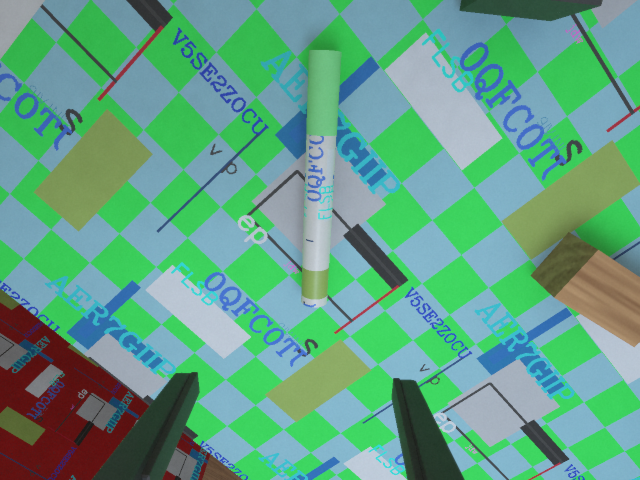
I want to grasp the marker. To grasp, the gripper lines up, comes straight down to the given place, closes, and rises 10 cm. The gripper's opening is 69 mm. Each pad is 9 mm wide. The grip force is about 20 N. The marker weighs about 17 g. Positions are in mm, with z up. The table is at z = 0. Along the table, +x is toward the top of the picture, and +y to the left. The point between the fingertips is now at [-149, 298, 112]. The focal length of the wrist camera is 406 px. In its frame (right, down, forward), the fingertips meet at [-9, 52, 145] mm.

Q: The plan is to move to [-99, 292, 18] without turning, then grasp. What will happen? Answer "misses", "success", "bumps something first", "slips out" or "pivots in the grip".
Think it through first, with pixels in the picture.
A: Open fingertips: [253, 186] and [384, 189]
Their height above the table: 18 mm
Way in: clear.
Between the pads: nothing. They close 2 mm short of it.
Answer: misses
